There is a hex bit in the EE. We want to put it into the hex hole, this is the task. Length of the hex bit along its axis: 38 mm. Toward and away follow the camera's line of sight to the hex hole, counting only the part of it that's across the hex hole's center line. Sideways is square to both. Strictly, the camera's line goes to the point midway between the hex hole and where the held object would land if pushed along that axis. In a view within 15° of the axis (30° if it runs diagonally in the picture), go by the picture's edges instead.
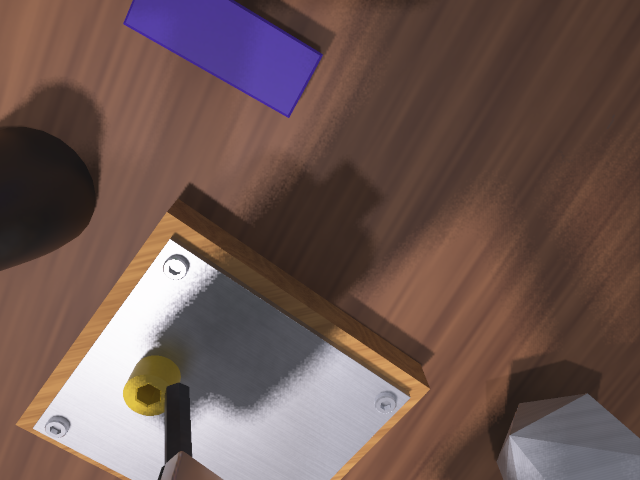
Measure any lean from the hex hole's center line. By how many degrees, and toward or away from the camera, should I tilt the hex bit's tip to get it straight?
8.8 degrees, away from the camera.
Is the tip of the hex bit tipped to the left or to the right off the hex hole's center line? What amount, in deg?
16.9° left
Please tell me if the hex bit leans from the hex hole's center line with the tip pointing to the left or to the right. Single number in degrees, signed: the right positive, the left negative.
-16.9
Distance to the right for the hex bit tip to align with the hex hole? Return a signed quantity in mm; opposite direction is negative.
-6.3
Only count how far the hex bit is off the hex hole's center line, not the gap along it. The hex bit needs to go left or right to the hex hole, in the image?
Left
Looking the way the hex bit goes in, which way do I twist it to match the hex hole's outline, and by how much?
Counterclockwise, 7.6°
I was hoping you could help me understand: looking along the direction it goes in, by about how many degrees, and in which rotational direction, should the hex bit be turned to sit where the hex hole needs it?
7.6° counterclockwise
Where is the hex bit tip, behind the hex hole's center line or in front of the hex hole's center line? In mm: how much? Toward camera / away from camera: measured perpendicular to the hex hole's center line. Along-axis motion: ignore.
7.3 mm in front
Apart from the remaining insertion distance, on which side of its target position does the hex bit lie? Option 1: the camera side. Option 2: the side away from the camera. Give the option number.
1
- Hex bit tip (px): x=176, y=389
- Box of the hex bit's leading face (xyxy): [164, 381, 188, 397]
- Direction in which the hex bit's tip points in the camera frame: [-0.24, -0.55, 0.80]
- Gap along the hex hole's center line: 3.2 mm
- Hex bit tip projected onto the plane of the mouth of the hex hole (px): x=179, y=382
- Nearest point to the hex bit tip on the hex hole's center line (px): x=144, y=403
